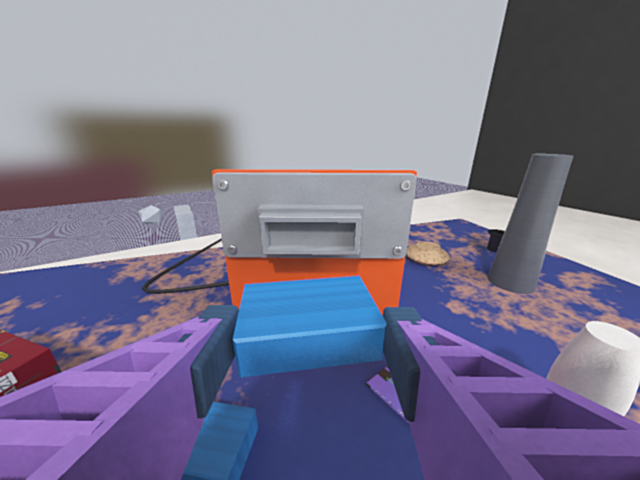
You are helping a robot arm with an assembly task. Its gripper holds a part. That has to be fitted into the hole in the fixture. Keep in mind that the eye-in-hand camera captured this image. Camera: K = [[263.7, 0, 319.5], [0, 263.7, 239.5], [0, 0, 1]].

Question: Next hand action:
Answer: Swing the part's back end 9° left, pivoting on its leading end. Move the part 10.2 mm to the near side. Then push it straight in.
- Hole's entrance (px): [310, 236]
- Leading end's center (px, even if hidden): [304, 294]
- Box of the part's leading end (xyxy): [247, 276, 357, 312]
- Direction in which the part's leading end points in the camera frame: [-0.15, -0.37, 0.92]
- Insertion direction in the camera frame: [0.02, -0.39, 0.92]
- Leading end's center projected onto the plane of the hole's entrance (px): [308, 255]
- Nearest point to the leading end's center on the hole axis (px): [305, 271]
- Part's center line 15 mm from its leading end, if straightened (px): [300, 320]
